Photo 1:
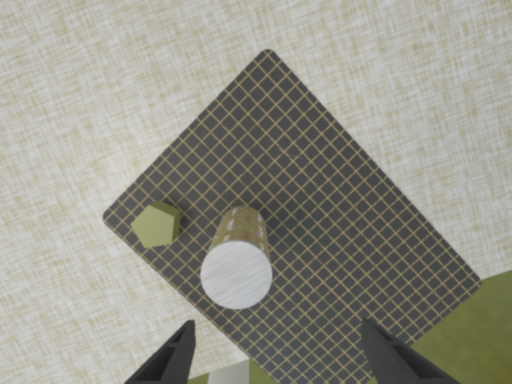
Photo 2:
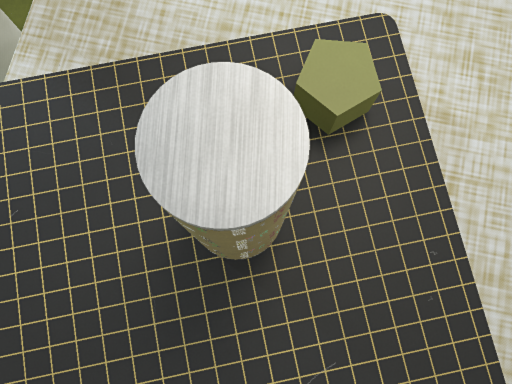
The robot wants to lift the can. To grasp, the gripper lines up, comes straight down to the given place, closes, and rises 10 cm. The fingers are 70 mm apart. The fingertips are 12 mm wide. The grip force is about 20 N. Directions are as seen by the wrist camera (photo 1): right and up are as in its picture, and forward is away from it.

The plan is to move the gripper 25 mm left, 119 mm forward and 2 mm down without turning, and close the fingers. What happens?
It's held firmly, and lifts cleanly.

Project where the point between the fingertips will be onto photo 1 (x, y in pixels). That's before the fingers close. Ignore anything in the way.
(236, 267)

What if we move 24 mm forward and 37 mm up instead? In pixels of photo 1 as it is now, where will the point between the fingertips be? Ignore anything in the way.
(275, 235)

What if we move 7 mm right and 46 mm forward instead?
(285, 295)

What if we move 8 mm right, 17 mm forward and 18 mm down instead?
(292, 352)

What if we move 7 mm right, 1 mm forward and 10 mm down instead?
(295, 354)

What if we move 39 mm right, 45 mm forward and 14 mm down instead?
(340, 319)

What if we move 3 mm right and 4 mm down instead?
(285, 341)

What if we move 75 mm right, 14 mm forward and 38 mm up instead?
(437, 238)
